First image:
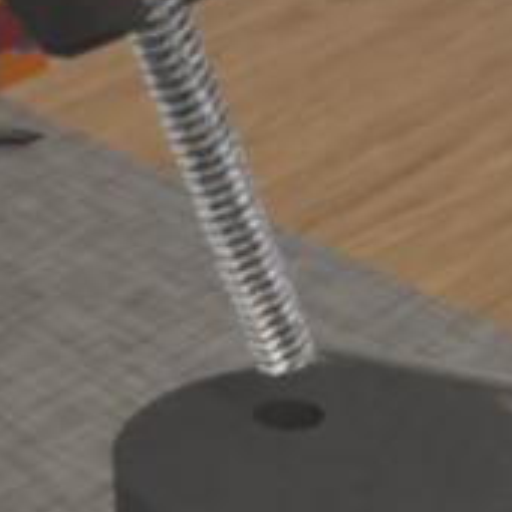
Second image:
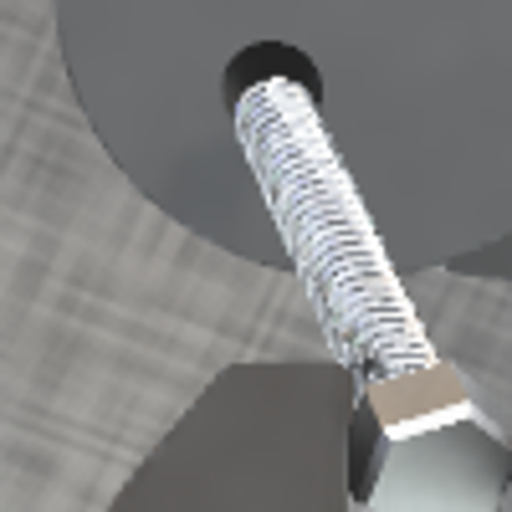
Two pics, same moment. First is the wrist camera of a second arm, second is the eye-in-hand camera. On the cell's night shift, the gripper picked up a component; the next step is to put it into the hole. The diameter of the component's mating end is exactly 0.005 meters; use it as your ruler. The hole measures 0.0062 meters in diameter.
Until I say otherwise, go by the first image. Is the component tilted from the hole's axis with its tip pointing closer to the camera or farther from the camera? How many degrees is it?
Farther, 11 degrees
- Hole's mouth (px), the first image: (287, 414)
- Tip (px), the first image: (287, 359)
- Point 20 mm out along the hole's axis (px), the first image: (292, 178)
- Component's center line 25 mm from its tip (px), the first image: (181, 81)
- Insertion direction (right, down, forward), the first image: [-0.04, 0.85, 0.52]
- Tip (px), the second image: (272, 112)
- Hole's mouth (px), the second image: (271, 90)
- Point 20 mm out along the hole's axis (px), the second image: (250, 183)
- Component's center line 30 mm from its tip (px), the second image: (403, 394)
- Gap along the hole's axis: 5.0 mm
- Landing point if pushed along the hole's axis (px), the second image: (277, 90)
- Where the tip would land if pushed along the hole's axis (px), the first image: (286, 416)
